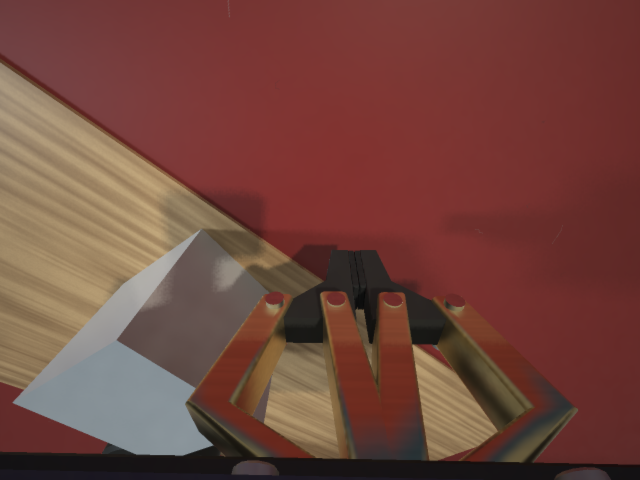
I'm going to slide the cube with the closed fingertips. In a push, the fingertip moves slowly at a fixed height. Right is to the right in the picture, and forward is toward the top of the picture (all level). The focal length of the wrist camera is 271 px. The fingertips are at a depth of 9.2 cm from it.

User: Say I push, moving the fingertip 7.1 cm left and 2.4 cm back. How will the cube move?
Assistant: It slides, and turns counterclockwise by about 45° (seen from above).

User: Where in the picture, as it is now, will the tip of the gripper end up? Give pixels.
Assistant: (168, 308)

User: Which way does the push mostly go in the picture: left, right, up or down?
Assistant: left

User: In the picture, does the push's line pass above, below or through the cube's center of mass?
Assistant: Above it

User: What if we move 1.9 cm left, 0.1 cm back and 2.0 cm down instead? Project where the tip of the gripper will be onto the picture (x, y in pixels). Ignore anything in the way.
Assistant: (302, 233)

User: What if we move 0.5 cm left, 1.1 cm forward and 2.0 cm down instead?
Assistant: (336, 207)
